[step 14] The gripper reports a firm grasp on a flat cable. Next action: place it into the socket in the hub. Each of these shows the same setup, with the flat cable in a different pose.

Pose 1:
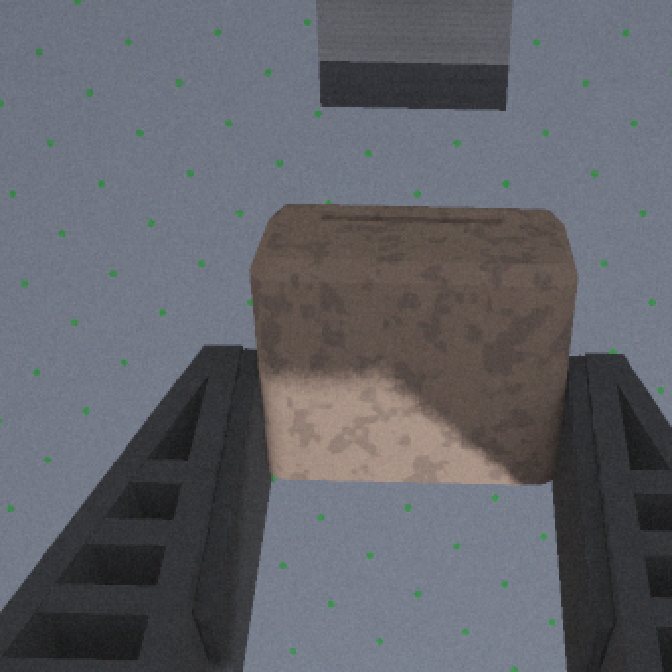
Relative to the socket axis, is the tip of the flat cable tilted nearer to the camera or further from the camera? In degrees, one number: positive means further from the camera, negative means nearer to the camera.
0

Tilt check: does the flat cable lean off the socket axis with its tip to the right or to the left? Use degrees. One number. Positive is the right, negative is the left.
0

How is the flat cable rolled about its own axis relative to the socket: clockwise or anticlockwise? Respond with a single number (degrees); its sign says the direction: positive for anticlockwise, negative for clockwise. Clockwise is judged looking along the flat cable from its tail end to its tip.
0

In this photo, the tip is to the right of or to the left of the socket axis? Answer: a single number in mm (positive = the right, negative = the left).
0.0

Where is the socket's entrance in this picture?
(412, 217)

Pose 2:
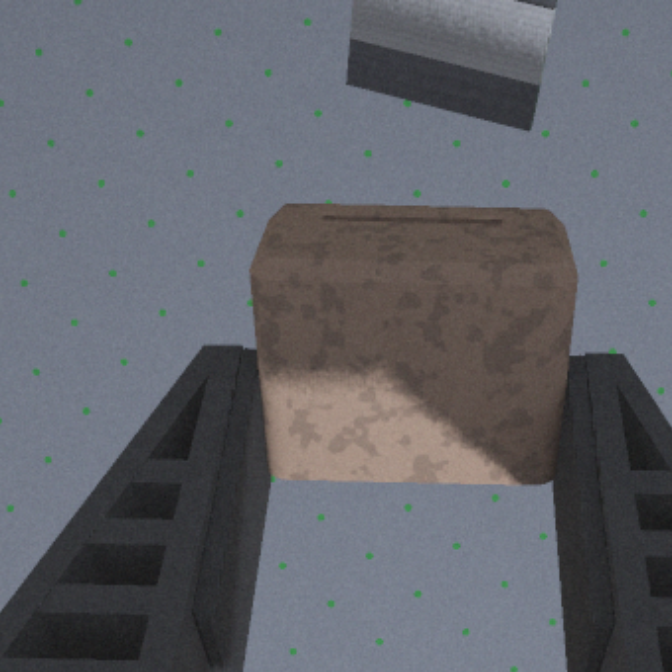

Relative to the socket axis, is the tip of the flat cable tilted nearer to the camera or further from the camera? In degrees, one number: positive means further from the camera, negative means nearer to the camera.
+4

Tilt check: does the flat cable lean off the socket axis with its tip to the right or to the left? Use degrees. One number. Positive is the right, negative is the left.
-7

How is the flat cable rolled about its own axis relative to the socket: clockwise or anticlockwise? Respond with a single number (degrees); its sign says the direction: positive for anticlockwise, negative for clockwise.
-18

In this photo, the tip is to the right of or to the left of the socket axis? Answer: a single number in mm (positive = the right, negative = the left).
+2.2

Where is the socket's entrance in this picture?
(412, 217)

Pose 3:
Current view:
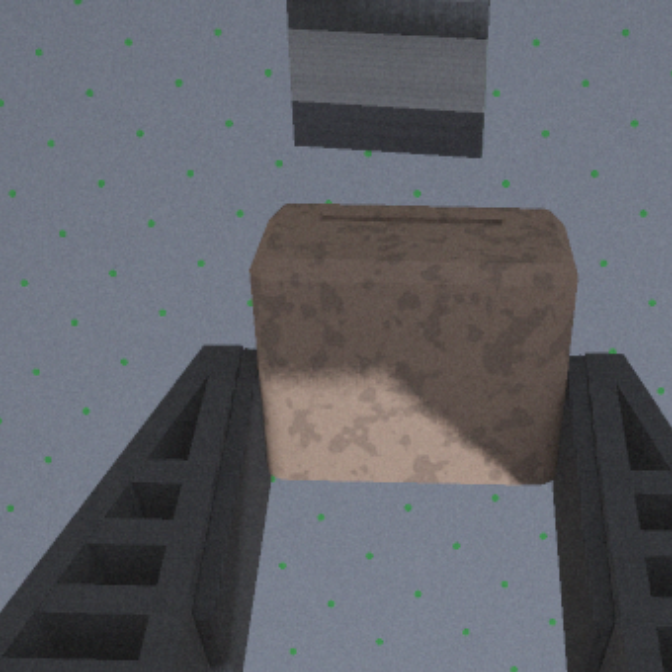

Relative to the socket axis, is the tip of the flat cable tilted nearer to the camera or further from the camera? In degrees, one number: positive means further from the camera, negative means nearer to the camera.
0

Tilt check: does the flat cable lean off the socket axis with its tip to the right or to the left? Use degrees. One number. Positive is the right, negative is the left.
0

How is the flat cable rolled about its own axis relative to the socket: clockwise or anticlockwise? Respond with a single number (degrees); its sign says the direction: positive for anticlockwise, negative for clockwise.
-8

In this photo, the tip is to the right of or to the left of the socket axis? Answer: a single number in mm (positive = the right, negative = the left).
-2.4

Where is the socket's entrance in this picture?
(412, 217)

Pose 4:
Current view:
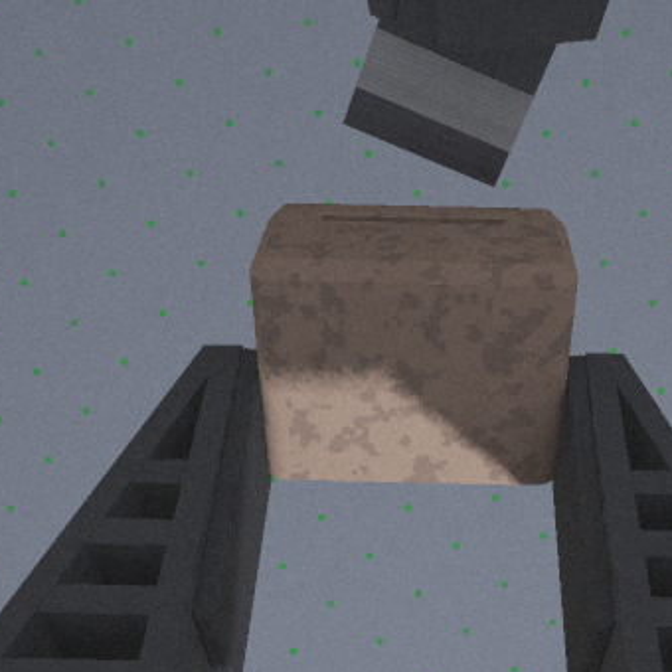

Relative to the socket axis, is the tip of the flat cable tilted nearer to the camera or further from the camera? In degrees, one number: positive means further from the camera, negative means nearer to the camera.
-3

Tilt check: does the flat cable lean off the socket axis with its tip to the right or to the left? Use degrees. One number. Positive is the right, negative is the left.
-21

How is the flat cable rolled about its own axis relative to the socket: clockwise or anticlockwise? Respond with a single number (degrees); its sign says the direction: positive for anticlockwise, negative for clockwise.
-2

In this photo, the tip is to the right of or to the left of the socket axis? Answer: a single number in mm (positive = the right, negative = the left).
+0.7

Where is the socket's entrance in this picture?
(412, 217)

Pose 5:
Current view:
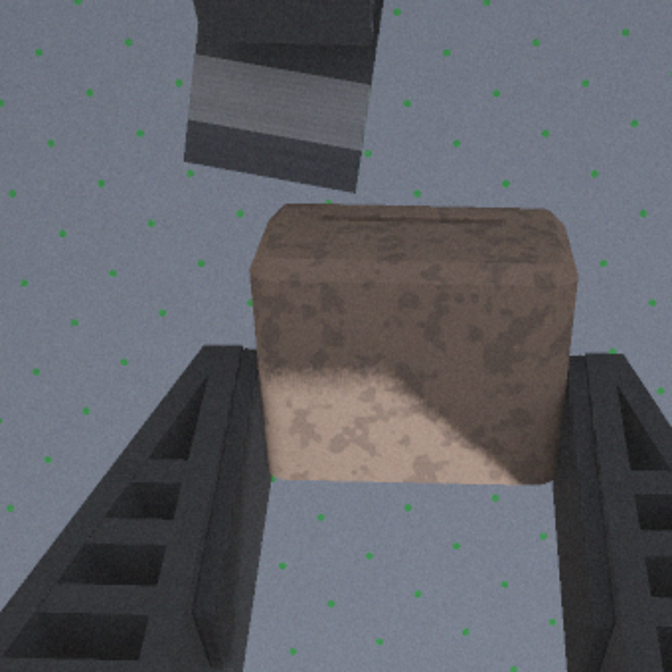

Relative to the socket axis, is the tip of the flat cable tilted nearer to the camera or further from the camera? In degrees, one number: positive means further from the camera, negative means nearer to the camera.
-18

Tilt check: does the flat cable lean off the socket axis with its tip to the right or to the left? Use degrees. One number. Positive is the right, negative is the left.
-10

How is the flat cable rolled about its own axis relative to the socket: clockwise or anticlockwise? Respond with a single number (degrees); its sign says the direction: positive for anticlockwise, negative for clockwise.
-9

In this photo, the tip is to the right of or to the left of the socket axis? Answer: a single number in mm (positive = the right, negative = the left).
-14.0

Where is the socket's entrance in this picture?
(412, 217)
